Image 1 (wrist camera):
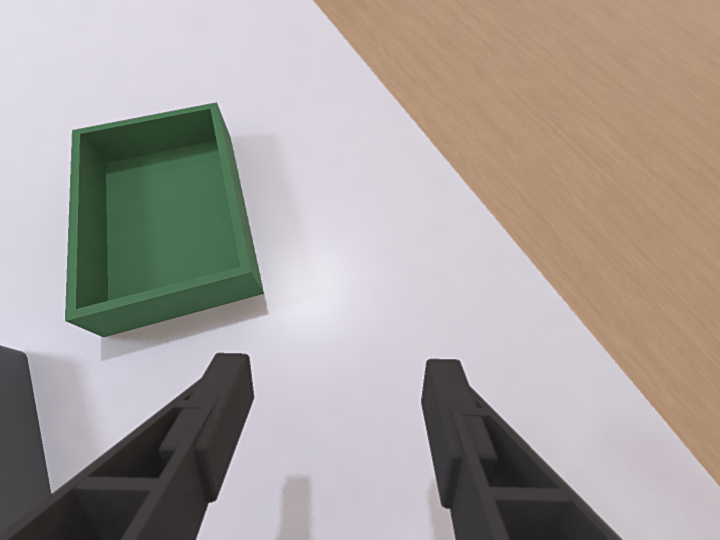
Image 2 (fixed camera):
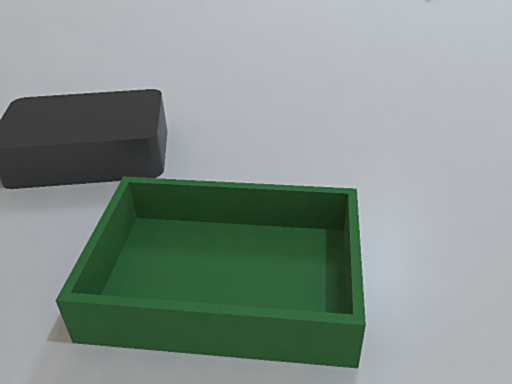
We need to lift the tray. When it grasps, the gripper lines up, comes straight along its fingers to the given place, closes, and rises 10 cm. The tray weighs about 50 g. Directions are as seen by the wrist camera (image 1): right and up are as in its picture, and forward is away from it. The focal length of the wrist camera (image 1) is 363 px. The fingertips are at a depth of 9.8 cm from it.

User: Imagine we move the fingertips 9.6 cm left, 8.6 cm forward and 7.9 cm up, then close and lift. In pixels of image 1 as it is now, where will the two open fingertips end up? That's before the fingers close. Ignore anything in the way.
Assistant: (114, 172) and (205, 174)

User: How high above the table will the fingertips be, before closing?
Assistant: 2.0 cm

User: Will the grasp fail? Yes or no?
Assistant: Yes

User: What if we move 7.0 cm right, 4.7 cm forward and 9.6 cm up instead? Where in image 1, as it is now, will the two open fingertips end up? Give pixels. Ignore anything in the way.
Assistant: (461, 101) and (576, 105)

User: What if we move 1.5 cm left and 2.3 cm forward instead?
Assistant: (228, 355) and (366, 358)

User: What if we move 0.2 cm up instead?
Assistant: (252, 368) and (422, 372)
